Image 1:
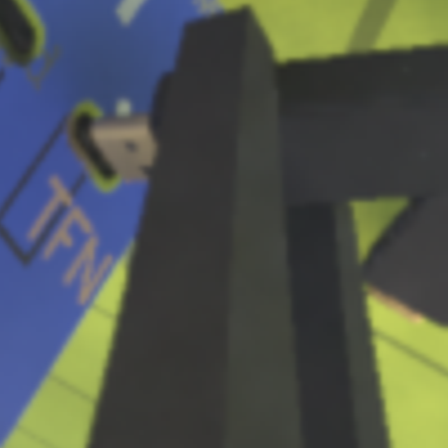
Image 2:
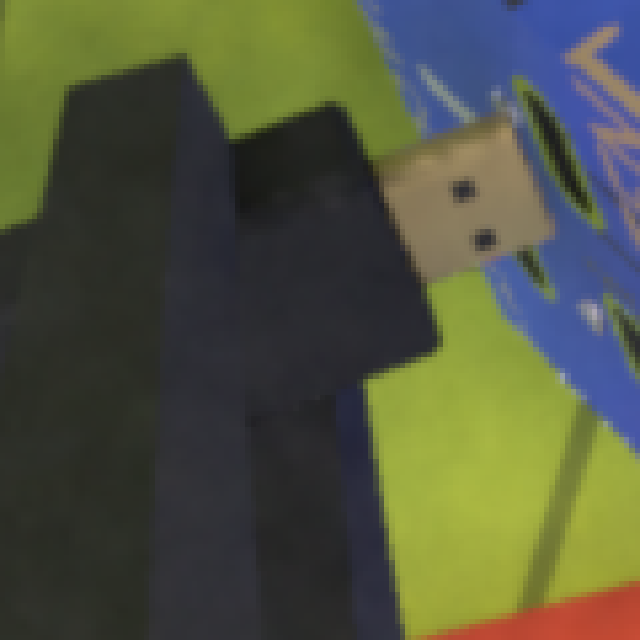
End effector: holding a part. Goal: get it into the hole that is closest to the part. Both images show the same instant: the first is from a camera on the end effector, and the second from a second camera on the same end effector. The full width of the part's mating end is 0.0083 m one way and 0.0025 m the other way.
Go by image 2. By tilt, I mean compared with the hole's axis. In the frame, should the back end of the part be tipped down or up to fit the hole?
down

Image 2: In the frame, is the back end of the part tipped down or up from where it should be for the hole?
up

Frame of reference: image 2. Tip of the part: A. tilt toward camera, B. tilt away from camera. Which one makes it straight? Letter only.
B

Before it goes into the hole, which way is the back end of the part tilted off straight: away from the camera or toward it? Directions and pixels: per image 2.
The back end is tilted 12° away from the camera.
